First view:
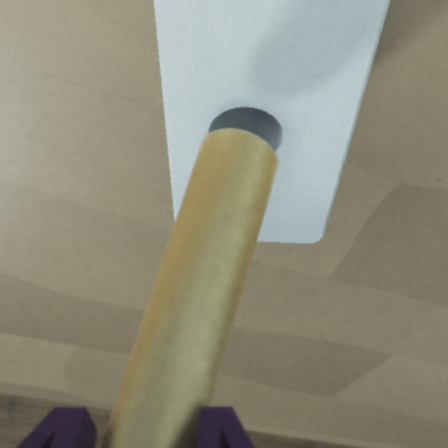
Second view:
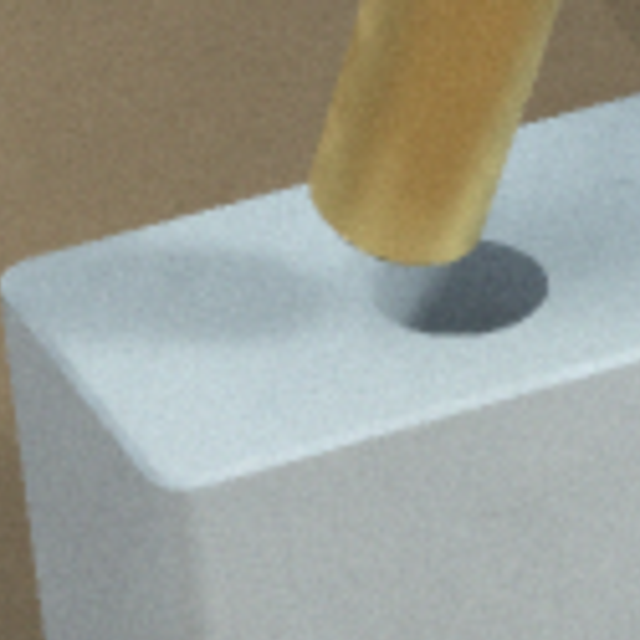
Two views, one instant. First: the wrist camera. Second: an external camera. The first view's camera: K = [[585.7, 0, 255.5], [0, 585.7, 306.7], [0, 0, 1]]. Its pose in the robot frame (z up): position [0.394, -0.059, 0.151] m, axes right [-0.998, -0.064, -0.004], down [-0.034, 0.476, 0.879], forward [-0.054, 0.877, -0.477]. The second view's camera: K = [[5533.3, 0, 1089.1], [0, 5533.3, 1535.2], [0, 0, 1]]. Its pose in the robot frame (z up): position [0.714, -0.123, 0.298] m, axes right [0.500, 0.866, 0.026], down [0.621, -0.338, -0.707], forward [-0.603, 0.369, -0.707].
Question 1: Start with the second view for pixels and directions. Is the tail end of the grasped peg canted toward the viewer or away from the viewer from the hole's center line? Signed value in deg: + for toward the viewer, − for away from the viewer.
8.0
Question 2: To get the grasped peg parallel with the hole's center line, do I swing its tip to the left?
No
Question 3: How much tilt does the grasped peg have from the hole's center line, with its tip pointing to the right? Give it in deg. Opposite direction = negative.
-17.4
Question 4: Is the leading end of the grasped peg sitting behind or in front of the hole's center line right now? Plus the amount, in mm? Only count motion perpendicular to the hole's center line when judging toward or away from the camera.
In front, 2.6 mm
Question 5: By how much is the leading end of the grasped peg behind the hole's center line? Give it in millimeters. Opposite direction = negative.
-2.6
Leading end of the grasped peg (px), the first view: [242, 147]
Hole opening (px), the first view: [245, 136]
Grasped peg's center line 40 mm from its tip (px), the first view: [167, 389]
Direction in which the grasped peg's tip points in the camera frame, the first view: [0.26, -0.93, 0.27]
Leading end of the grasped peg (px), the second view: [392, 216]
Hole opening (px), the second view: [458, 286]
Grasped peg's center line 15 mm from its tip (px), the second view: [445, 50]
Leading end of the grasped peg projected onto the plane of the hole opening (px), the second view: [398, 309]
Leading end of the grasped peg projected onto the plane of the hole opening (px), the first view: [242, 113]
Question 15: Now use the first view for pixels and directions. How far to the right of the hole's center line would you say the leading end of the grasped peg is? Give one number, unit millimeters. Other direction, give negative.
-0.5
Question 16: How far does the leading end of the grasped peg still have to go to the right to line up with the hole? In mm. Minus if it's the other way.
0.5
